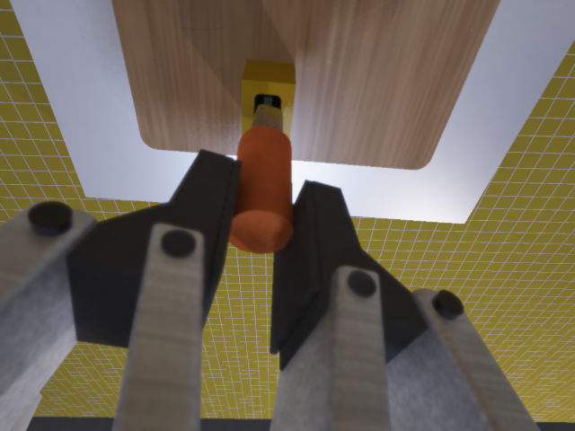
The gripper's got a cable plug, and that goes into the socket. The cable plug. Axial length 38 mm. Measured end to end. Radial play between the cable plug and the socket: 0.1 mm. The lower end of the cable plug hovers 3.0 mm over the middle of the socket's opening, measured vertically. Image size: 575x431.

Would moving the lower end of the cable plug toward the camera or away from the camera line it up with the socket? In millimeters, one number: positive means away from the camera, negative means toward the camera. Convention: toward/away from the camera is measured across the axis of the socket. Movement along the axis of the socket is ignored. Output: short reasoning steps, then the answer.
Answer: Tip at [265, 122], socket at [267, 113]
Gap along the axis ≈ 3.0 mm
Pushed straight in, it lands at [266, 117]
Its miss has a component of 4.0 px away from the camera
Scale that way ≈ 3.38 px/mm
Offset = 4.0 / 3.38 = 1.2 mm
Answer: -1.2
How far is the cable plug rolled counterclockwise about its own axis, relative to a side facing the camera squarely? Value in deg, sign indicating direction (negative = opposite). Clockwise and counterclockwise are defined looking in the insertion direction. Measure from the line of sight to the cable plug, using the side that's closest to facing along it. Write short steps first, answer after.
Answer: Across its tip, its midline runs from [253, 119] to [278, 126]
Square to the camera, that would run from [252, 121] to [279, 123]
So it's rolled about 13° clockwise
Answer: -13
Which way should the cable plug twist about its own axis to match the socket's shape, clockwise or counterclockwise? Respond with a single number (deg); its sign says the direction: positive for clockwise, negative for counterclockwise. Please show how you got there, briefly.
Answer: Across its tip, its midline runs from [253, 119] to [278, 126]
Matched to the socket, that would run from [252, 121] to [279, 123]
So it's rolled about 13° clockwise
Answer: -13
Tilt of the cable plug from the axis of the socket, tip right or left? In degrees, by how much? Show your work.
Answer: Tip at [265, 122]
30 mm back along its center line: [261, 204]
If it were straight, that would be at [259, 192]
The difference has a component of 3.5 px right
At about 4.77 px/mm, that's 3.5 / 4.77 = 0.7 mm
Its back end leans asin(0.7 / 30) = 1° that way, so its tip points left
Answer: Left, 1 degree
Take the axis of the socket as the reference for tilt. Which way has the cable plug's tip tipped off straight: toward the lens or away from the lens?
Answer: Toward the lens, by 6°.
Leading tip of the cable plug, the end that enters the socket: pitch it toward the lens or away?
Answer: Away
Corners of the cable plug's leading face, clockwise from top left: [258, 102], [284, 110], [272, 141], [248, 135]
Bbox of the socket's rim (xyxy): [253, 93, 282, 132]
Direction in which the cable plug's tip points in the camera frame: [-0.01, -0.76, 0.65]
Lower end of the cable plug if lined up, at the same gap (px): [266, 118]
